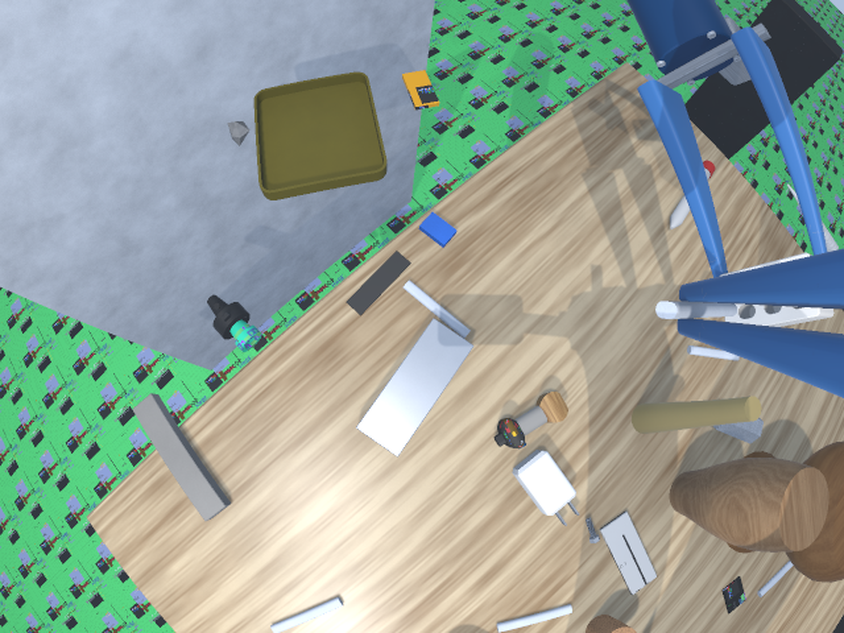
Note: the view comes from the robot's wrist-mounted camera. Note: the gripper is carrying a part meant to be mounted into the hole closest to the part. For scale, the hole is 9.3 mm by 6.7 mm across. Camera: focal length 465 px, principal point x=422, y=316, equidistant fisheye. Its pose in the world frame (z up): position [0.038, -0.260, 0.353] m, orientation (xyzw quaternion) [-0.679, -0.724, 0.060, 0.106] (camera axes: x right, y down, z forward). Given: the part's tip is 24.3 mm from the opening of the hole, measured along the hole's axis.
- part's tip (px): x=729, y=309
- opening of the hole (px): x=746, y=311
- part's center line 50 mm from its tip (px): x=682, y=309
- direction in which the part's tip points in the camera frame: [0.85, -0.02, 0.53]
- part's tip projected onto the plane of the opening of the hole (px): x=747, y=310
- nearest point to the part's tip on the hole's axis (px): x=728, y=310

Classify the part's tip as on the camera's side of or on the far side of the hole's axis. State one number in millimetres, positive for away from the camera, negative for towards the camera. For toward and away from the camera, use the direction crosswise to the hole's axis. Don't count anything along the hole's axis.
-0.3

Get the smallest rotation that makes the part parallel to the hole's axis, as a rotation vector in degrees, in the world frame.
[2, -1, -2]

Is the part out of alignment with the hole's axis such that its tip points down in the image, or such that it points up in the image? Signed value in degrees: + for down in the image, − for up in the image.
-1

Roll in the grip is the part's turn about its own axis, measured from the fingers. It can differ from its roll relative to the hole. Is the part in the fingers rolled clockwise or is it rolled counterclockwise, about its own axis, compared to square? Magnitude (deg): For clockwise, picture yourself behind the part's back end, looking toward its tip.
clockwise, 3°

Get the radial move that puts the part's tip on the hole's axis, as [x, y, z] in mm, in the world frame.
[0.2, -0.1, -0.4]

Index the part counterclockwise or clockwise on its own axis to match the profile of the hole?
counterclockwise

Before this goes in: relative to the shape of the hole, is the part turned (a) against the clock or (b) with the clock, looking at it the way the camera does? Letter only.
b

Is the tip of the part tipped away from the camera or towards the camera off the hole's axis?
away

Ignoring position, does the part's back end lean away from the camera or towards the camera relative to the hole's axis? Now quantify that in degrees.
towards, 2°
